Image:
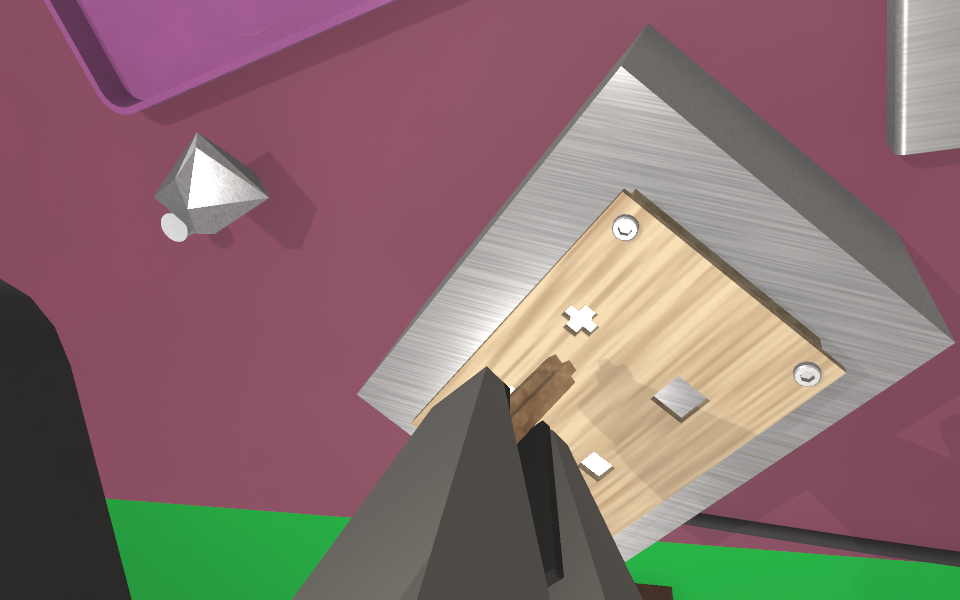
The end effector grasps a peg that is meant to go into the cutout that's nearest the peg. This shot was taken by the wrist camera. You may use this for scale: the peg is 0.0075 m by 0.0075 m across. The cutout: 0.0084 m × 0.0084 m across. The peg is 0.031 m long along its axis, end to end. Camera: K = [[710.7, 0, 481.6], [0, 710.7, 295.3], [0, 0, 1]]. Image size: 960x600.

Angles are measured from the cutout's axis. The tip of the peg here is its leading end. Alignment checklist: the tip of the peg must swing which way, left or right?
left

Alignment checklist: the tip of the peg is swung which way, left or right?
right

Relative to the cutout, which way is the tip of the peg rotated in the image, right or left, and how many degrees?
Right, 19 degrees

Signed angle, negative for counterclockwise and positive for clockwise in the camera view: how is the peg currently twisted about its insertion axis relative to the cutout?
12°

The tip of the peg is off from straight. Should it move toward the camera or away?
away

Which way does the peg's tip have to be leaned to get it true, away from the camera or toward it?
Away

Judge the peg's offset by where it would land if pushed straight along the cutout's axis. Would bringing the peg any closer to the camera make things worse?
No
